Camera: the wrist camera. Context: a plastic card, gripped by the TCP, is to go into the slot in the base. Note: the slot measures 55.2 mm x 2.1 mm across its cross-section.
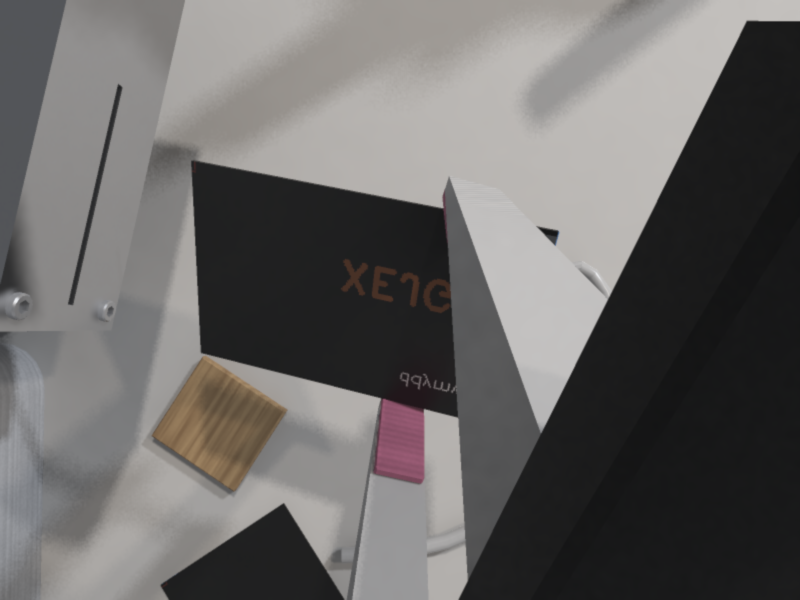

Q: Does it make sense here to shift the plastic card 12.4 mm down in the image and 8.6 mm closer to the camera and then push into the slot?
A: No. That move goes the wrong way. Swing the plastic card's back end 6° farther from the camera, pivoting on its tip. Roll it 30° clockwise, as seen from its back end. Move the plastic card 12.4 mm up in the image and 8.6 mm closer to the camera. Then guide it straight in.

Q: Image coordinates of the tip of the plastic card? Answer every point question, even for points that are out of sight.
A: [196, 264]

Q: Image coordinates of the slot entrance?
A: [95, 194]

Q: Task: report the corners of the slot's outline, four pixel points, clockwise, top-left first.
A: [117, 84], [122, 88], [73, 304], [67, 303]

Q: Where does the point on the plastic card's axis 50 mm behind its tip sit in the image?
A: [382, 306]

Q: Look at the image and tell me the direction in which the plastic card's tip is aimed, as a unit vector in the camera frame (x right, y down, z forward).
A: [-0.97, -0.21, 0.15]

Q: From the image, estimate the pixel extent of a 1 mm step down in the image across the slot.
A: 4.1

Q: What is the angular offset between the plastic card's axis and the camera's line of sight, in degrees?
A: 60°

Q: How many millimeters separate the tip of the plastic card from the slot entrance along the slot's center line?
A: 24.1 mm

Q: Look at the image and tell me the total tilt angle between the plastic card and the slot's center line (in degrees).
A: 6°
